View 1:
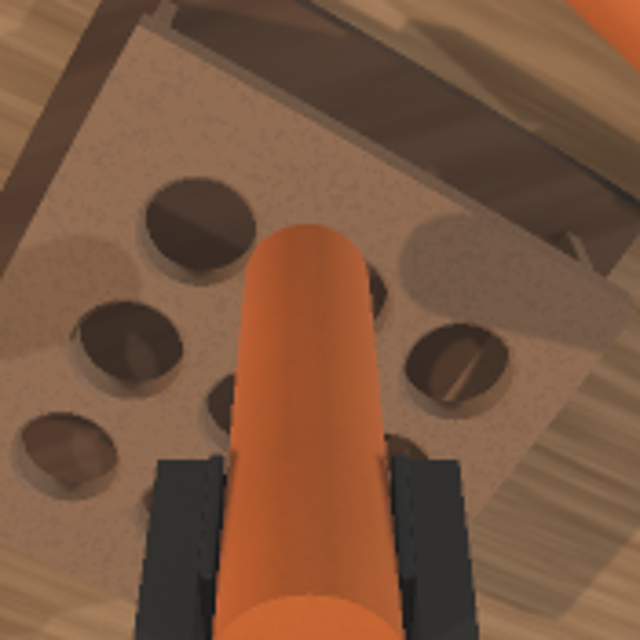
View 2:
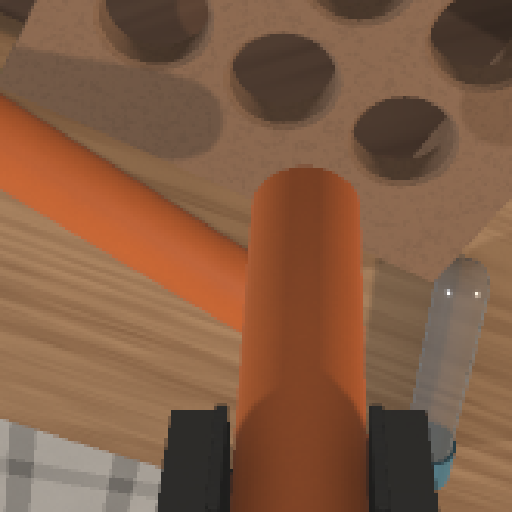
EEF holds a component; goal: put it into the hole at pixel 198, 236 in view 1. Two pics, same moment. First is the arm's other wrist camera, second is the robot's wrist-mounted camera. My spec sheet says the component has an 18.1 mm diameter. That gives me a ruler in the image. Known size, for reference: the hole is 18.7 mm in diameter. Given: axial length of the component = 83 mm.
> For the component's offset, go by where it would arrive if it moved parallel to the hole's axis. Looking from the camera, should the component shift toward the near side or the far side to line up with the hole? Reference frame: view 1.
Far side

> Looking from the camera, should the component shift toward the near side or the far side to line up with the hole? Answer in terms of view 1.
Far side

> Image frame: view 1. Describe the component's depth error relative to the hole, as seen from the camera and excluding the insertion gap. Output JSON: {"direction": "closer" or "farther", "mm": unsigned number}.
{"direction": "closer", "mm": 3}

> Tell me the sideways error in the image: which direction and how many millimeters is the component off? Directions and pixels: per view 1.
Right, 17 mm

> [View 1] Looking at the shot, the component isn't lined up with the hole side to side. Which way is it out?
Right

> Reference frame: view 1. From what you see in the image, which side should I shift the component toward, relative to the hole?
The left
